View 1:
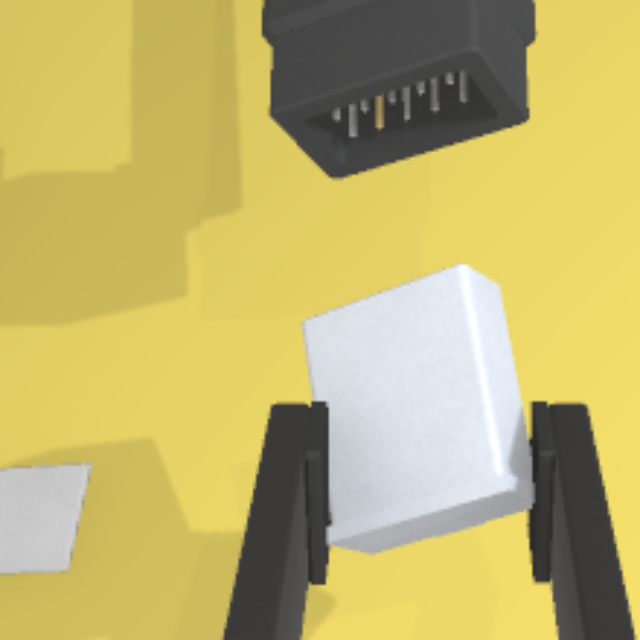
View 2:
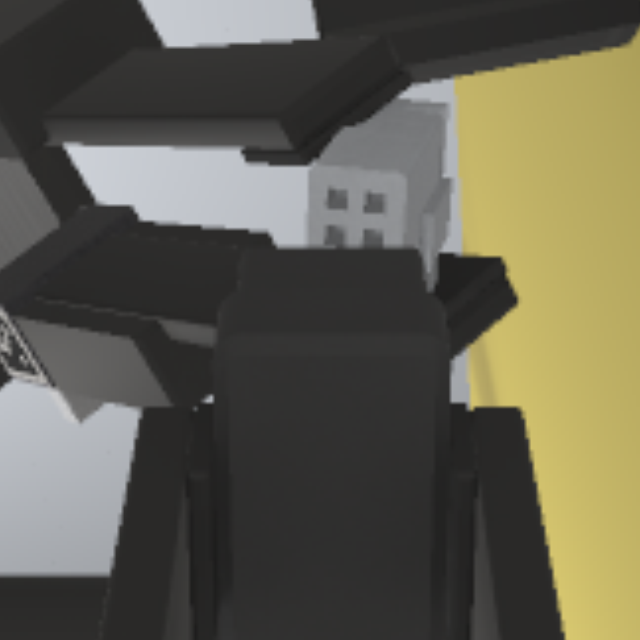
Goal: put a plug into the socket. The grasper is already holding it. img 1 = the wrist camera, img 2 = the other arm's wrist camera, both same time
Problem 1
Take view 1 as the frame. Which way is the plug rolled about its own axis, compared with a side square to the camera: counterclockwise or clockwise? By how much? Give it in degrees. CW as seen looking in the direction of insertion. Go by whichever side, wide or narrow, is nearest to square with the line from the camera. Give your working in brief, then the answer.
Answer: Across its leading end, its midline runs from (320, 331) to (483, 273)
Square to the camera, that would run from (306, 318) to (492, 287)
So it's rolled about 26° counterclockwise
Final answer: counterclockwise, 26°
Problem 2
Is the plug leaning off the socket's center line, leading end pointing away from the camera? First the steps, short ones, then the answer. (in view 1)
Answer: If it were straight, the plug would be seen about 60° from end-on
It's seen about 68° from end-on
Its tail end leans 68 - 60 = 8° away from the camera, so its leading end points towards the camera
Final answer: no
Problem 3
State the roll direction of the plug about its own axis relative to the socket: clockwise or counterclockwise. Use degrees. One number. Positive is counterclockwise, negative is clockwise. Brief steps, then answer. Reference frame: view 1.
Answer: Across its leading end, its midline runs from (320, 331) to (483, 273)
Matched to the socket, that would run from (318, 330) to (484, 274)
So it's rolled about 2° counterclockwise
Final answer: 2
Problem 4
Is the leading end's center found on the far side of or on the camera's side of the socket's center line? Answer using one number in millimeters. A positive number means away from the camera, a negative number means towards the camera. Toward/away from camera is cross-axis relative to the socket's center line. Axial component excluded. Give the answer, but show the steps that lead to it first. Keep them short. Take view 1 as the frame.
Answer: View 1: leading end at (399, 303), socket at (400, 118)
View 2: leading end at (352, 274), socket at (331, 389)
Let g be the gap along the axis, d the offset away from view 1's camera, and s the offset to the right in view 1
s ≈ -0.1 mm
In view 1 it looks 22.9 mm out along the axis: 0.8 g + 0.6 d = 22.9
In view 2 it looks 2.2 mm across the axis (right is positive): 0.89 d + 0.46 s = 2.2
Solving: g = 26.7 mm, d = 2.5 mm
Final answer: 2.5
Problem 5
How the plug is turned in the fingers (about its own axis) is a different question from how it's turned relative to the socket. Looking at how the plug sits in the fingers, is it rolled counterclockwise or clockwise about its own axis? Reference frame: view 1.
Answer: counterclockwise
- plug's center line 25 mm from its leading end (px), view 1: (431, 490)
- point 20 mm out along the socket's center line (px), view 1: (400, 247)
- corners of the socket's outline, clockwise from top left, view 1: (299, 121), (464, 68), (500, 116), (341, 165)
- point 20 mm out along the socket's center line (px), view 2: (331, 309)
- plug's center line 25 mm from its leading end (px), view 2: (389, 209)
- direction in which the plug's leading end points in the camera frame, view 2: [-0.19, 0.38, -0.90]
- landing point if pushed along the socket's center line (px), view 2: (354, 377)
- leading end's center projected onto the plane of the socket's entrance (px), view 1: (399, 130)
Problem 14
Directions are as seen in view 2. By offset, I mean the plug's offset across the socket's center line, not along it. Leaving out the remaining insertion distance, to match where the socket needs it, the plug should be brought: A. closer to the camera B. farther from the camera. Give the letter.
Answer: B
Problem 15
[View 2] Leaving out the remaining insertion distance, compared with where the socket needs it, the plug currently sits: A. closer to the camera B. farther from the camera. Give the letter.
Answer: A
